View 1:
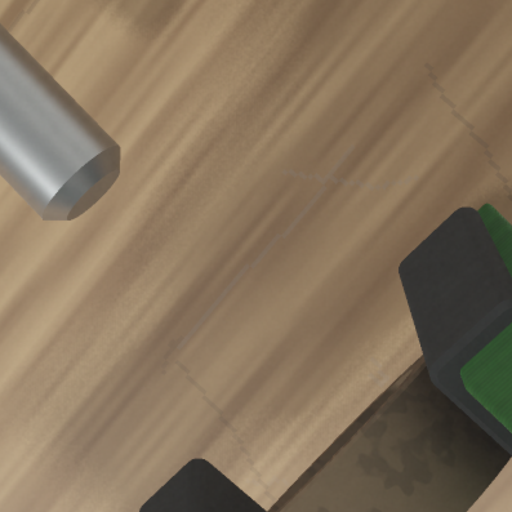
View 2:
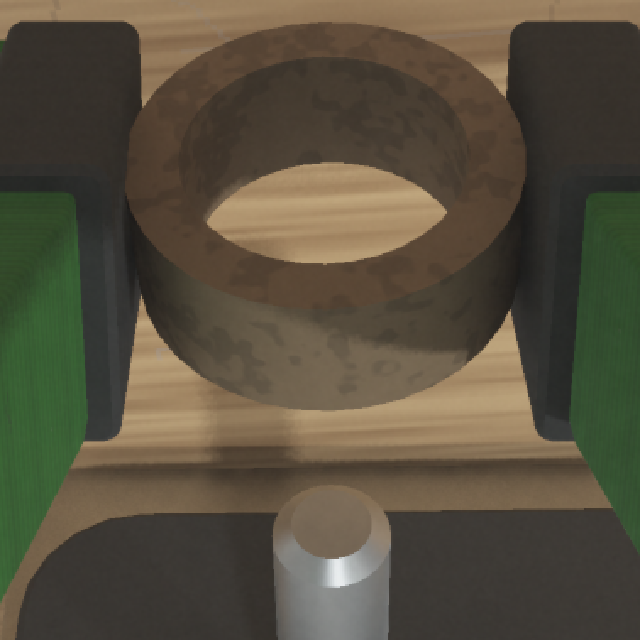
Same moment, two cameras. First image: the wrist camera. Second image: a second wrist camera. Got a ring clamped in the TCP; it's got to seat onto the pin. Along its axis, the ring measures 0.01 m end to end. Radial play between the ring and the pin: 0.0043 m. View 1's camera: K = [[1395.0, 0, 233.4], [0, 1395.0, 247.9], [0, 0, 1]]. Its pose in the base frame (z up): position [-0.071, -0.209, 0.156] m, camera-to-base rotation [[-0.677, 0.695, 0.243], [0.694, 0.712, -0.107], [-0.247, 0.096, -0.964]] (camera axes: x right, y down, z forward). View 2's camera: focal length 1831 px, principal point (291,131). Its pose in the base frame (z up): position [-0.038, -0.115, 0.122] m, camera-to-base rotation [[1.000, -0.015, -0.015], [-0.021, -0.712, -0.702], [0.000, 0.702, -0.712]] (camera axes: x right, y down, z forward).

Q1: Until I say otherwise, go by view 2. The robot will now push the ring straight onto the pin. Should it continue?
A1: Yes. It's lined up and straight, so push it straight on.
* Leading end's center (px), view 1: (337,444)
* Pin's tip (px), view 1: (93,195)
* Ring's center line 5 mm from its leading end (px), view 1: (380,487)
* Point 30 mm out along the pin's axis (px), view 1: (340,451)
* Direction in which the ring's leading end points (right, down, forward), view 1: [-0.71, -0.70, 0.11]
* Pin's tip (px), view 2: (331,523)
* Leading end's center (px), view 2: (328,260)
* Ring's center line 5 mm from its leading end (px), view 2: (326,207)
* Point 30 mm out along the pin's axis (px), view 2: (328,262)
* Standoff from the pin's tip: 29.4 mm
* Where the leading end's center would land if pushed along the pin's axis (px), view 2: (331,516)
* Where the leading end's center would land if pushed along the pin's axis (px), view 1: (96,194)
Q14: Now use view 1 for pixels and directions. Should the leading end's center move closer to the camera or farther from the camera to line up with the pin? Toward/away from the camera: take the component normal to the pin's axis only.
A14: Closer
